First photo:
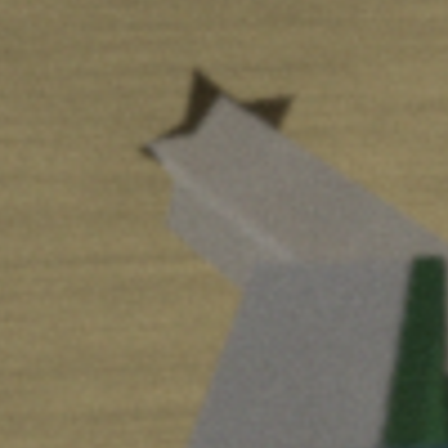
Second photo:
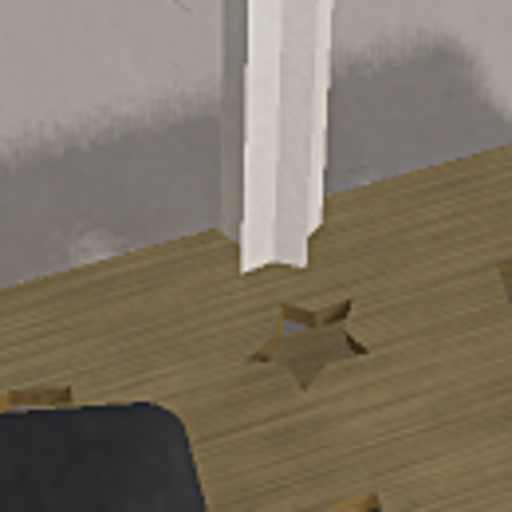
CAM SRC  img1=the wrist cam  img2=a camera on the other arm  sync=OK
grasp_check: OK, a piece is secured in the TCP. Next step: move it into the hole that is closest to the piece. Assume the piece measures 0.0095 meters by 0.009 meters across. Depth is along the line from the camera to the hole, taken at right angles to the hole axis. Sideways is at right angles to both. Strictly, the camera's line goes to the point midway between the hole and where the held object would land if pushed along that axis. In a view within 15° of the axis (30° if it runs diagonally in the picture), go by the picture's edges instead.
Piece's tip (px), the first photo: (214, 169)
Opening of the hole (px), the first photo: (224, 147)
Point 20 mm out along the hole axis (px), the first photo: (241, 202)
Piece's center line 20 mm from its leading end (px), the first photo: (288, 223)
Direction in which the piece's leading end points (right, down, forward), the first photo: [-0.39, -0.20, 0.90]
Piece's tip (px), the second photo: (271, 239)
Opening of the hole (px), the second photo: (310, 340)
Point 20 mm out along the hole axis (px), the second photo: (280, 207)
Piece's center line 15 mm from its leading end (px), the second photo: (275, 125)
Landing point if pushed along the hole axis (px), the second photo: (293, 335)
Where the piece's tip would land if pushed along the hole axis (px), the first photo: (203, 130)
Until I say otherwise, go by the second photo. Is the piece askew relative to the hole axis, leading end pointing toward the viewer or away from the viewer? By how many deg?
1° toward
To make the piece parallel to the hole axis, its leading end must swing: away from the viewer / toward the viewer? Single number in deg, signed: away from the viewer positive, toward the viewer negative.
+1
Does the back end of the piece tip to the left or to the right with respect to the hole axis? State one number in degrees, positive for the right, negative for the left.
+10
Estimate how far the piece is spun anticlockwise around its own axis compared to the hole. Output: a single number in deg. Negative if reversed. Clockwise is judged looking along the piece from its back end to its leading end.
-26
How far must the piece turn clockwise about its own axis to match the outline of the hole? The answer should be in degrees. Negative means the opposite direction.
-26
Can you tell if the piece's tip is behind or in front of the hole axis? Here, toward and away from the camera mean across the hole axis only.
Behind
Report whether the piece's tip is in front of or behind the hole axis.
Behind
